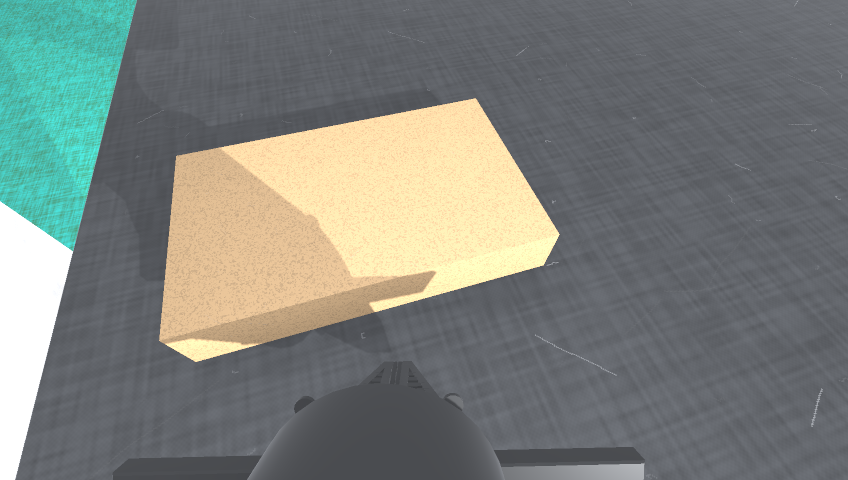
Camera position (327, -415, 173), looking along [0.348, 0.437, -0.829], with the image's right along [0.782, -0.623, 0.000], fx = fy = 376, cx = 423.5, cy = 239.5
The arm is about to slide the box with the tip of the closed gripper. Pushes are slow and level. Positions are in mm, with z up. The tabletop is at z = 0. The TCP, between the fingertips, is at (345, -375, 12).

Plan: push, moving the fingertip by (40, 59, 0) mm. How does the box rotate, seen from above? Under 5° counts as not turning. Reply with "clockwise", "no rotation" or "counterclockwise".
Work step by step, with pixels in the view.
The push goes from (398, 371) to (392, 233).
In the view, it goes mostly up.
The center of mass is at (357, 209).
The push's line passes right of the center of mass.
Pushing up, right of the center of mass, turns it counterclockwise.
Answer: counterclockwise
